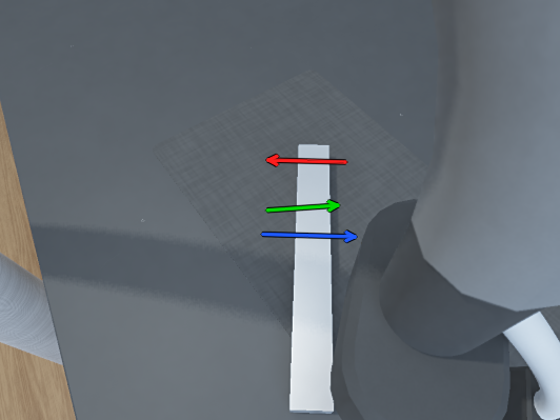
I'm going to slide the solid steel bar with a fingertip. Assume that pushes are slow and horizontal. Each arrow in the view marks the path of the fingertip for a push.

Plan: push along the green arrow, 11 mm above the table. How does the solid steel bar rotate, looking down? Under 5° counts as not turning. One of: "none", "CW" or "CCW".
CW
